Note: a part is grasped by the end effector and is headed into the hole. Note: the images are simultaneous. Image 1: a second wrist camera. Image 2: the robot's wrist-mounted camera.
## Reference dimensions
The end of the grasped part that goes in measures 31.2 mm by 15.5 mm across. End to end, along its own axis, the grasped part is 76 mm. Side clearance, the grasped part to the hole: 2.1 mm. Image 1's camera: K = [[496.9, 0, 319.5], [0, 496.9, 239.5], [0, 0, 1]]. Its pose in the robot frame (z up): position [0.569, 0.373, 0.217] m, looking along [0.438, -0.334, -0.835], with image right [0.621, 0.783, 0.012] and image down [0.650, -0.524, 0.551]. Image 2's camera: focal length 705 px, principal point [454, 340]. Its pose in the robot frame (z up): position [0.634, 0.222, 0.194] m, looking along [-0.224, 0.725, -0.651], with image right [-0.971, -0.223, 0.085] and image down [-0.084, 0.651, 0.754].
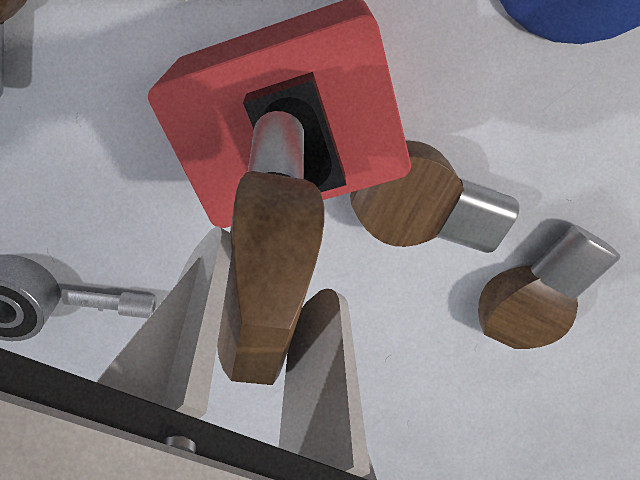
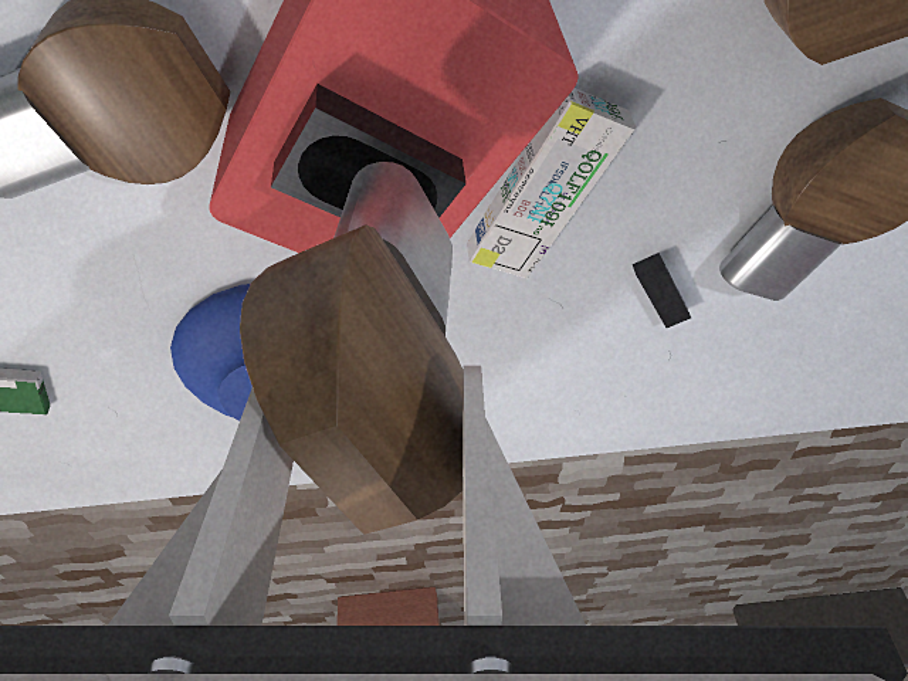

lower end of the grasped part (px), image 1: [275, 151]
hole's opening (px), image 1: [297, 146]
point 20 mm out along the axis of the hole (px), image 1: [295, 170]
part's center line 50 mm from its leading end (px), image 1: [265, 267]
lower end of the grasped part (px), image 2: [403, 219]
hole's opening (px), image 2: [369, 185]
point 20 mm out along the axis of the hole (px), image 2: [370, 240]
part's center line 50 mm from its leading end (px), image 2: [374, 366]
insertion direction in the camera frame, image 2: [-0.08, -0.75, 0.65]
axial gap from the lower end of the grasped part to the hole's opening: 14 mm
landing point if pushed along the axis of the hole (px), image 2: [401, 181]
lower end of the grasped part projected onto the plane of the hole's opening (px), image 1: [277, 134]
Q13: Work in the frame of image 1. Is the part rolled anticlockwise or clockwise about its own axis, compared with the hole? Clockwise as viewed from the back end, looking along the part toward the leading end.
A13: clockwise
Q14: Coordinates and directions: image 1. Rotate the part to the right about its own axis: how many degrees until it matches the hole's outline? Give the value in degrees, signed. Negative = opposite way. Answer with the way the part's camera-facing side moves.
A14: -30
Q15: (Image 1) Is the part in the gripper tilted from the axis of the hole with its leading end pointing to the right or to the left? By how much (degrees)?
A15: left, 2°
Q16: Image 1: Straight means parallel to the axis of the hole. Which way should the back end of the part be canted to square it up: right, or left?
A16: It should be canted left.
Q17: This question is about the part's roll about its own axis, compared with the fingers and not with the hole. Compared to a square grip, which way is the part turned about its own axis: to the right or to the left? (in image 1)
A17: left
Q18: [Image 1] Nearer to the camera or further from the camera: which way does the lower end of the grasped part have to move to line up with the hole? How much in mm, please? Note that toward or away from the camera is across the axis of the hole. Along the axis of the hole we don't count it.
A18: further, 3 mm
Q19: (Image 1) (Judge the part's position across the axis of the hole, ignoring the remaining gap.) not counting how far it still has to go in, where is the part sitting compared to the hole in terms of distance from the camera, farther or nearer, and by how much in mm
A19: nearer, 3 mm
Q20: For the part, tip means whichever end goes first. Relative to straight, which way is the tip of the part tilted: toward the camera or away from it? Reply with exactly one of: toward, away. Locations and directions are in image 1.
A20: toward
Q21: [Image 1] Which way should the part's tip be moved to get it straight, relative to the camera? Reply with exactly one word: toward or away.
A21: away
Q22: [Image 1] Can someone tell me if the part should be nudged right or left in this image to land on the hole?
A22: It should be nudged right.
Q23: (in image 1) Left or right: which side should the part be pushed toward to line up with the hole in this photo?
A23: right
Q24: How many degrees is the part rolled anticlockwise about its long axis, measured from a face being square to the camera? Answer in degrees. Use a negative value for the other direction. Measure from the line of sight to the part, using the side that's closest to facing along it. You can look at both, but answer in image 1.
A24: -5
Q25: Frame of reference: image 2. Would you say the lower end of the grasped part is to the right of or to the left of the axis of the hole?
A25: right
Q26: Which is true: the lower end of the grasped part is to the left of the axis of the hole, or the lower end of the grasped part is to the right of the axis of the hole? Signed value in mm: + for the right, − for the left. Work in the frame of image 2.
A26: 8
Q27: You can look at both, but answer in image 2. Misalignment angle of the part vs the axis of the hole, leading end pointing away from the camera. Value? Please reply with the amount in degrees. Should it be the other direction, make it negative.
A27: 9
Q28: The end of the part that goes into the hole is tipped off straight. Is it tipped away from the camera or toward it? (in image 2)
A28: away
